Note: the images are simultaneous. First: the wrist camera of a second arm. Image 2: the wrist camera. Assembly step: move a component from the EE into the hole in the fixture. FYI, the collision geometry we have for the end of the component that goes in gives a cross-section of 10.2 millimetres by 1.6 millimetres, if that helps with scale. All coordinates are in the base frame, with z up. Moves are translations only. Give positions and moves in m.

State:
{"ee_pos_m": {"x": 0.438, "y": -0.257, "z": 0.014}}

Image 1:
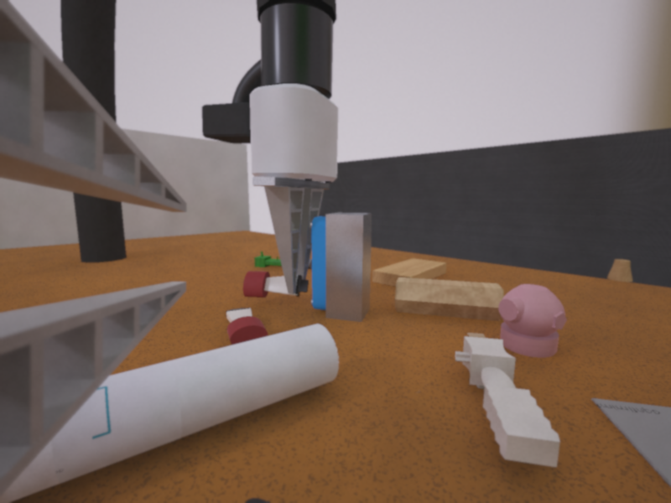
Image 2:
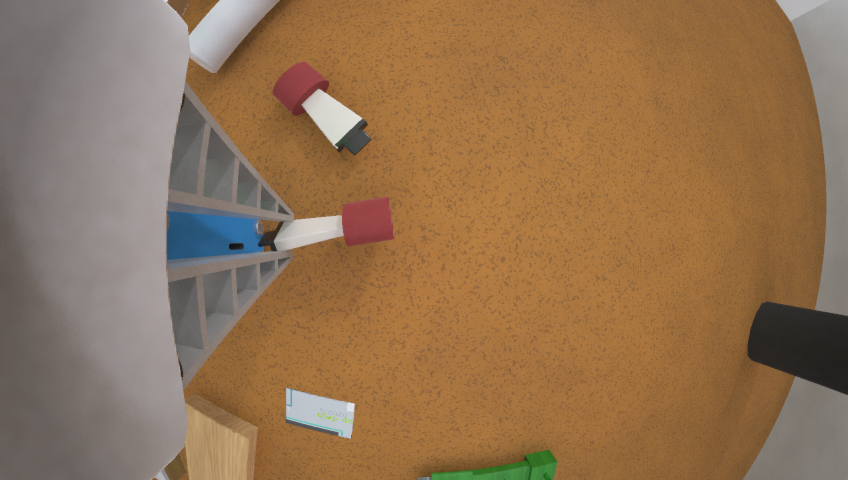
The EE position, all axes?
{"x": 0.438, "y": -0.257, "z": 0.014}
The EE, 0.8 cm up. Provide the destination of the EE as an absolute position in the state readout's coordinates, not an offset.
{"x": 0.438, "y": -0.257, "z": 0.022}
